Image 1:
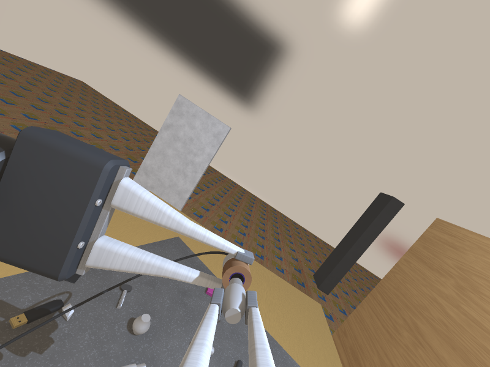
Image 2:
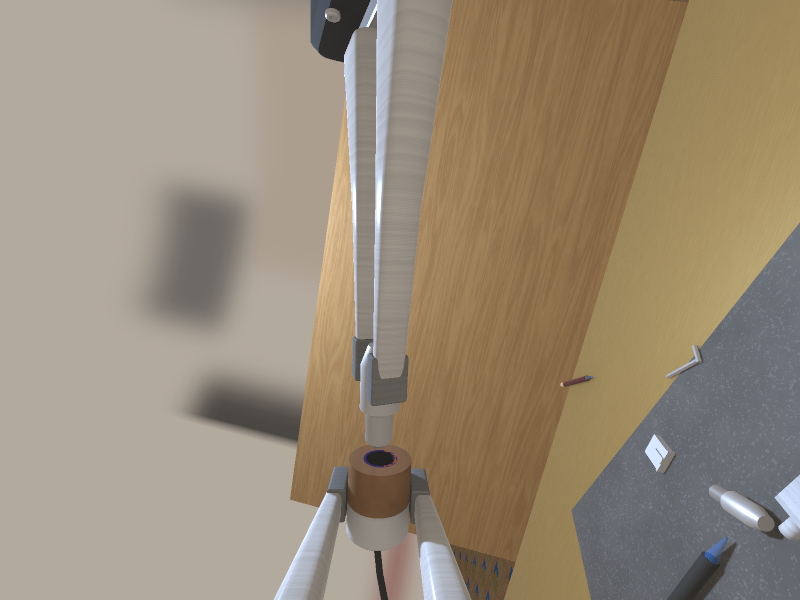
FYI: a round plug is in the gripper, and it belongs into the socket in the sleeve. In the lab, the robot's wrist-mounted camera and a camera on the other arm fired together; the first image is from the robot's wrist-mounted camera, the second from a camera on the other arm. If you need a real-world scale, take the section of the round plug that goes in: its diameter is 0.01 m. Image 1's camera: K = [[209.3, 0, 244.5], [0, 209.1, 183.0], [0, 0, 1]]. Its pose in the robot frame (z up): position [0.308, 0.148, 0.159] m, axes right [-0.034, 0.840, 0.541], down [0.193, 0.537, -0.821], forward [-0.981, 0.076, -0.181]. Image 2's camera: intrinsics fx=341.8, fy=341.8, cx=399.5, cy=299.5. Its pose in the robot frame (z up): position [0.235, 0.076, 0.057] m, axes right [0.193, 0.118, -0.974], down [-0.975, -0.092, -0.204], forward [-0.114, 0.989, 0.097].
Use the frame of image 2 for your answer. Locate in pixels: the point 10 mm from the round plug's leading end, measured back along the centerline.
[379, 417]

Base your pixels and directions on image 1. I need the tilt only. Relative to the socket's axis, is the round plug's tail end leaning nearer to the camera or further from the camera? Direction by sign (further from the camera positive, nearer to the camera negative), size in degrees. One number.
-3.3

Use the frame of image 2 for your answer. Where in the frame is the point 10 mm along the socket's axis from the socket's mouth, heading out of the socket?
[381, 432]

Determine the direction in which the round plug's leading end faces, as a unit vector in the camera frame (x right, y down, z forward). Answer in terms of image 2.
[-0.04, 0.99, 0.15]

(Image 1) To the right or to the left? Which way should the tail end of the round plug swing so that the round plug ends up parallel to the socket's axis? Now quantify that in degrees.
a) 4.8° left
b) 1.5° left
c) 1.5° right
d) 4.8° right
d

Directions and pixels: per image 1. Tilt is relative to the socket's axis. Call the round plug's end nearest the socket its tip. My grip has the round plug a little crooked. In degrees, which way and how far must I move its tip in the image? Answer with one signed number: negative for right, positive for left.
4.8°

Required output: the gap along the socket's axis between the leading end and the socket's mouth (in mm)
6.8 mm

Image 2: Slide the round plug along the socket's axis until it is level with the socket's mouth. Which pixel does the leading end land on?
[377, 460]

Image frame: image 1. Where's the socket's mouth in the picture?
[237, 280]

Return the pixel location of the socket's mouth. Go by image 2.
[380, 458]

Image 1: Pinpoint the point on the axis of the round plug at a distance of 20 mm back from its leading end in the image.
[234, 298]

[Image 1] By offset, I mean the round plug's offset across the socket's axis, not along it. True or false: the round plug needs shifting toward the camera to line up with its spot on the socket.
False

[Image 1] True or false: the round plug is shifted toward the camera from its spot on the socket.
True

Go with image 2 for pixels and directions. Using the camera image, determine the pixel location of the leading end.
[378, 442]

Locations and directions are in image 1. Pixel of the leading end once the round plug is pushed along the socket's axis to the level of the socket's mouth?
[235, 278]

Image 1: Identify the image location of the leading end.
[235, 283]
